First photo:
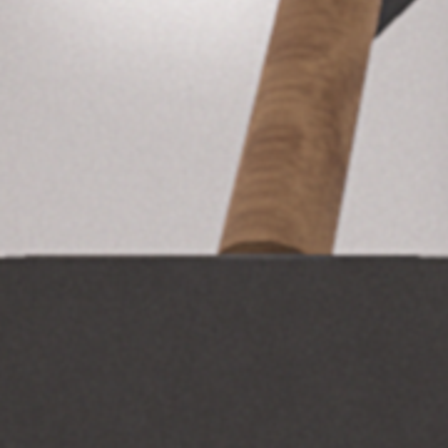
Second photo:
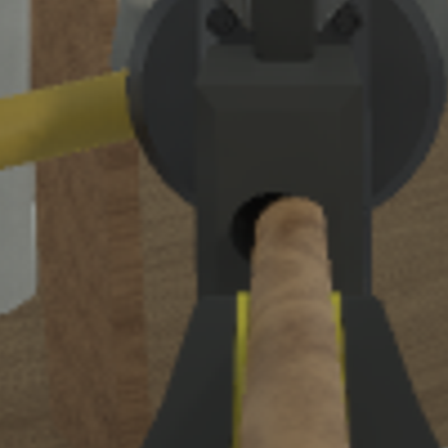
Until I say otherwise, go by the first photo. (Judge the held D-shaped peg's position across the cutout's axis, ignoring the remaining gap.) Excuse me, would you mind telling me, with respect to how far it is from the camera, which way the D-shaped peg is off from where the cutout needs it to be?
Too far from the camera

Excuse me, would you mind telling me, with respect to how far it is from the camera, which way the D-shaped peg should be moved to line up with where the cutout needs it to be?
Nearer the camera

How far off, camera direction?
2.5 mm too far from the camera.
